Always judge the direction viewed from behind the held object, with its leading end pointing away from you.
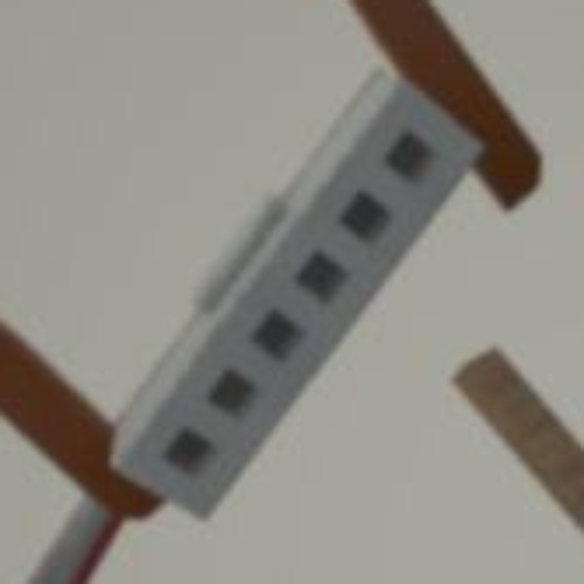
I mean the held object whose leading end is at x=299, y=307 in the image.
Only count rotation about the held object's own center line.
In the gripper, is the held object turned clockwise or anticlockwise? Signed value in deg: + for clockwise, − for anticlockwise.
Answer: 12

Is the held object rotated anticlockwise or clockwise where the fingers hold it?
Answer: clockwise
